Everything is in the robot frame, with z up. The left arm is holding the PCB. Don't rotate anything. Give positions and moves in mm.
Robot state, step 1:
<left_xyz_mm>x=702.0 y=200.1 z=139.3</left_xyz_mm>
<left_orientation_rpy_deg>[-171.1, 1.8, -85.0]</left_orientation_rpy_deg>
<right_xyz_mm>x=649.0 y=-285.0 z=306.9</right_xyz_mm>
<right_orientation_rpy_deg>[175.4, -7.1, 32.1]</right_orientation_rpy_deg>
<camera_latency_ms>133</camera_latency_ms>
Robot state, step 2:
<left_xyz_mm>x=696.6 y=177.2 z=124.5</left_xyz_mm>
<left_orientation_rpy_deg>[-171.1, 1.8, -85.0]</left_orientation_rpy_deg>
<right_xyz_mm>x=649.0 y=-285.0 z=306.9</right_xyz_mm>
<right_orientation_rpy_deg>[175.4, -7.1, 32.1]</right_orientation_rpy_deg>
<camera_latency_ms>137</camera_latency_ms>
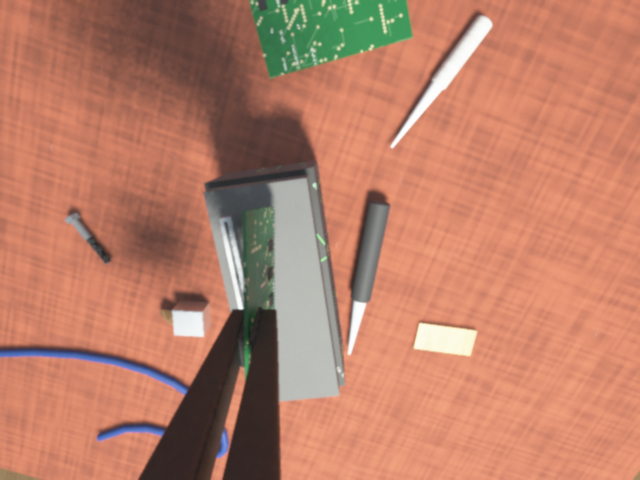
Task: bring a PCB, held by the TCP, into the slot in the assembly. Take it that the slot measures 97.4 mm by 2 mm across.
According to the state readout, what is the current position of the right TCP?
x=649.0 y=-285.0 z=306.9
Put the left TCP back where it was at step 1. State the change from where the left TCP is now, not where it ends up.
x=5.4 y=22.9 z=14.8
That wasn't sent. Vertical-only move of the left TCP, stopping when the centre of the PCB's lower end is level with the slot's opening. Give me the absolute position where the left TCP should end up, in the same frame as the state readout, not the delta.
x=696.6 y=177.2 z=115.2
